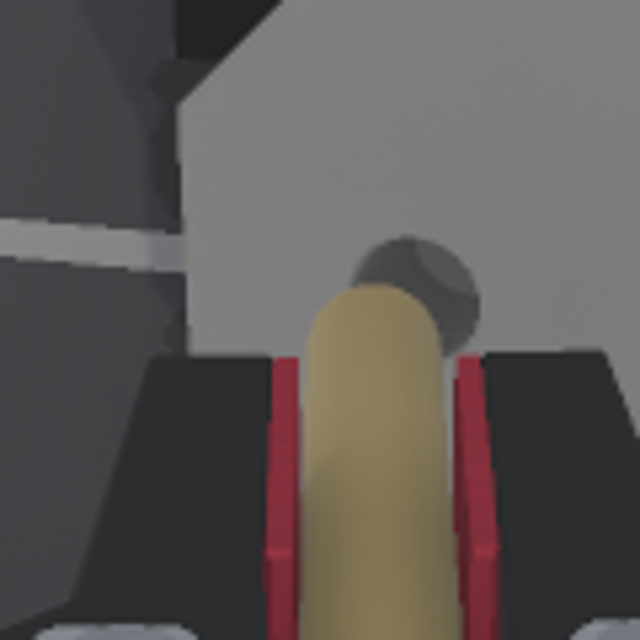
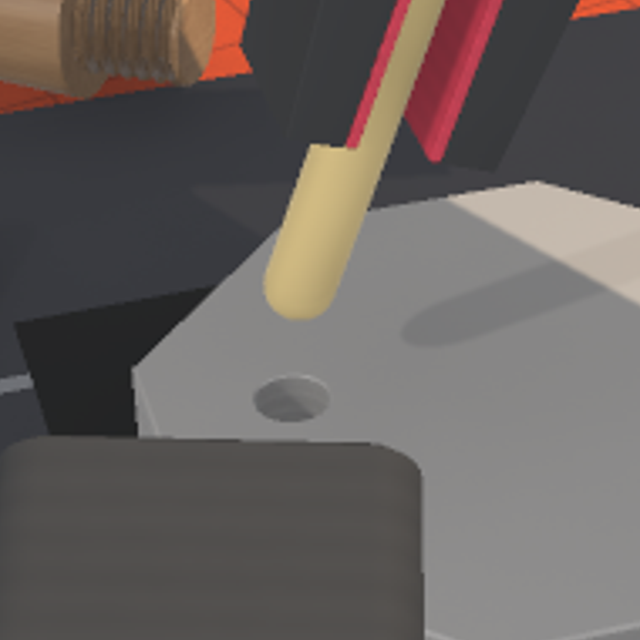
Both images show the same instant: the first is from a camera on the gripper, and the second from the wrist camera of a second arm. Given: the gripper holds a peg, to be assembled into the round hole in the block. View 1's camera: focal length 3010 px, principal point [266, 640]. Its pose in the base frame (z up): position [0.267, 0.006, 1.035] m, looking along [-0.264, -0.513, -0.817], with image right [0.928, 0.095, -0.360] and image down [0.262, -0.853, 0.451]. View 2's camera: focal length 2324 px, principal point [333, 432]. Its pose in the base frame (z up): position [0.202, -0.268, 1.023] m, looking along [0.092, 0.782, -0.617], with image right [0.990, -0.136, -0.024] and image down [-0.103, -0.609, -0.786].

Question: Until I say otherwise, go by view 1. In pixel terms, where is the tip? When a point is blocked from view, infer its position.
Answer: [373, 325]
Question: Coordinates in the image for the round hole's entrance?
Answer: [415, 302]
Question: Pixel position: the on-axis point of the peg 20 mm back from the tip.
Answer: [376, 475]
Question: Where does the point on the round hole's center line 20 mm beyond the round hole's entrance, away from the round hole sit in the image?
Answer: [300, 431]
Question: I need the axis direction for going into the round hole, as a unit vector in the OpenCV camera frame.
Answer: [0.36, -0.45, 0.82]
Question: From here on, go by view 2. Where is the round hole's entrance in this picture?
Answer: [292, 397]
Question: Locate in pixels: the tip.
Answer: [289, 314]
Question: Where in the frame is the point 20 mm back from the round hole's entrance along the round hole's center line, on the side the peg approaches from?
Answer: [285, 243]
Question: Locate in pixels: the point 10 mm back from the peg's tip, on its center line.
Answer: [318, 235]
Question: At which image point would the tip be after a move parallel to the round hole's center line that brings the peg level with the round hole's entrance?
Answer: [292, 385]
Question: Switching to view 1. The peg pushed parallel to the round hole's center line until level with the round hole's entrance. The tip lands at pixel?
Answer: [424, 268]
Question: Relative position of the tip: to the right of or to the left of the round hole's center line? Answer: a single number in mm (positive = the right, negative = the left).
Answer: 0.5
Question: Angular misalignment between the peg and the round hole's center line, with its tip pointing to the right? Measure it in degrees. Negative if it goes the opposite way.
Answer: -20
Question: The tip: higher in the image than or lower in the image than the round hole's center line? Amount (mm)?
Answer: 2.2 mm higher
